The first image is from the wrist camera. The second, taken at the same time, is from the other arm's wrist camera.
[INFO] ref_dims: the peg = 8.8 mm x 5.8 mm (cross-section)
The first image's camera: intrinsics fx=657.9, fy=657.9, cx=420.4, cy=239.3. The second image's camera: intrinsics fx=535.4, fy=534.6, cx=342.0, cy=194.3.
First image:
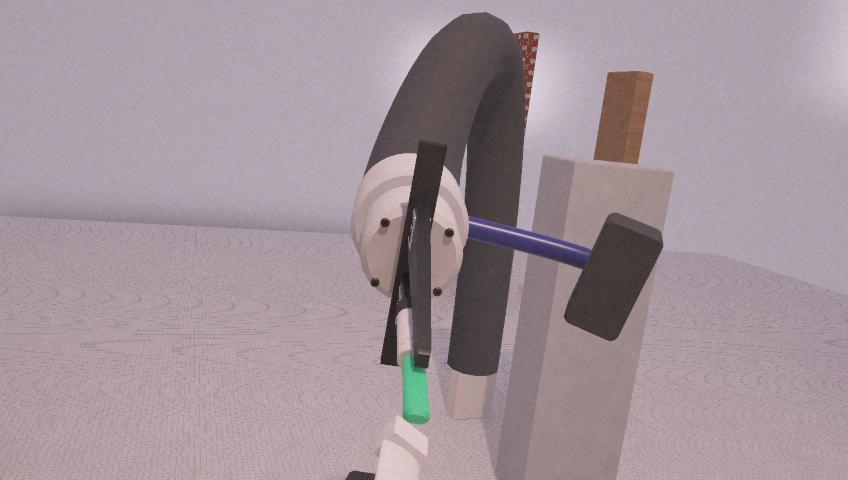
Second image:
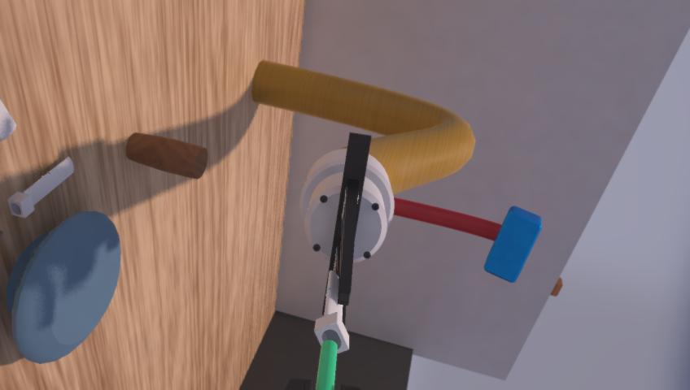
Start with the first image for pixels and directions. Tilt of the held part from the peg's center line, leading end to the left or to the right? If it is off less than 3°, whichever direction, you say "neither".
Right
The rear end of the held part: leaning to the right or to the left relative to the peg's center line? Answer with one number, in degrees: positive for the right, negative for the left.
-5
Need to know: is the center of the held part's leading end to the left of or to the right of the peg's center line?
Left
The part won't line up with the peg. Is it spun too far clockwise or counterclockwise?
It's spun 31° too far clockwise.
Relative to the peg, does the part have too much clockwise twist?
Yes.
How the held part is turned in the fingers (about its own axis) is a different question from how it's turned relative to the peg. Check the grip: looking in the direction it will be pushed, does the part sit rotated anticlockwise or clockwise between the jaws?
It sits rotated clockwise between the jaws.
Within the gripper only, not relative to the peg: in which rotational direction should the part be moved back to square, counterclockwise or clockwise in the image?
Counterclockwise
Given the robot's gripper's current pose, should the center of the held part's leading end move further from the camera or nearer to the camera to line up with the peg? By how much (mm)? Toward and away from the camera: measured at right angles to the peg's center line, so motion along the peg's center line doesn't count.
Further, 1.7 mm
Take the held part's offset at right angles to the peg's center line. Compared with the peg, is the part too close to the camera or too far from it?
Too close
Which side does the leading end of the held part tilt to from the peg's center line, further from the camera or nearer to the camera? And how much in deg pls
Further, 1°
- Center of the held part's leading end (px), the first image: (403,436)
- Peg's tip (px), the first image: (416,418)
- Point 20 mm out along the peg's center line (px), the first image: (418,459)
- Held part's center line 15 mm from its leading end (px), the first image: (398,468)
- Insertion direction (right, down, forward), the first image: [-0.03, -0.33, 0.94]
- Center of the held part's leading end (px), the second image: (331,340)
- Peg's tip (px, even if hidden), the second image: (329,347)
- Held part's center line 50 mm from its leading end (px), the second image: (335,286)
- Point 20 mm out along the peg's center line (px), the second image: (332,317)
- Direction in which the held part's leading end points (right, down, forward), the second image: [-0.02, 0.25, -0.97]
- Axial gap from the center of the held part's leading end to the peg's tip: 11.2 mm
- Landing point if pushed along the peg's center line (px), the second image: (329,358)
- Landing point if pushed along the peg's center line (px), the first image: (402,414)
